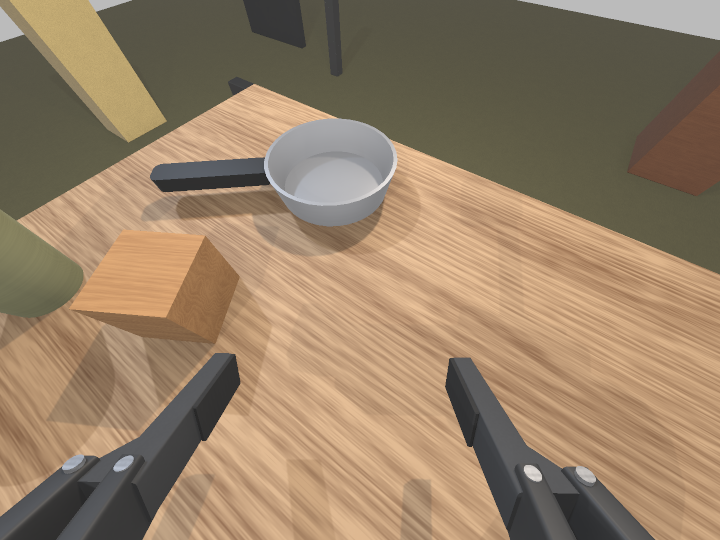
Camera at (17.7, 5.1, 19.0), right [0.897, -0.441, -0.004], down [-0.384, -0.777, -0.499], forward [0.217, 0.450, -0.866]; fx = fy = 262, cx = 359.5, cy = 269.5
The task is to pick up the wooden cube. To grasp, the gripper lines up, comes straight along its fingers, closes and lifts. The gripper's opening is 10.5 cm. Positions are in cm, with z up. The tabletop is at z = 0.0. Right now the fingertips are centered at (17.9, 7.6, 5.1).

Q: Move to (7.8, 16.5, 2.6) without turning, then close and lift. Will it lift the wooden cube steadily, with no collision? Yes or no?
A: Yes

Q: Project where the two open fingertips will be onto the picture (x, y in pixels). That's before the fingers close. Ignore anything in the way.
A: (68, 317) and (227, 320)

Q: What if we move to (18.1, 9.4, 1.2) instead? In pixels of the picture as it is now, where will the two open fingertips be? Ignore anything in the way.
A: (259, 350) and (417, 353)

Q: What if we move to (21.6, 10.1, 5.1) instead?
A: (293, 297) and (475, 299)

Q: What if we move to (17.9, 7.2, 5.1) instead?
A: (240, 375) and (451, 379)

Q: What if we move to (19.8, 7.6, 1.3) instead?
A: (292, 364) and (456, 367)
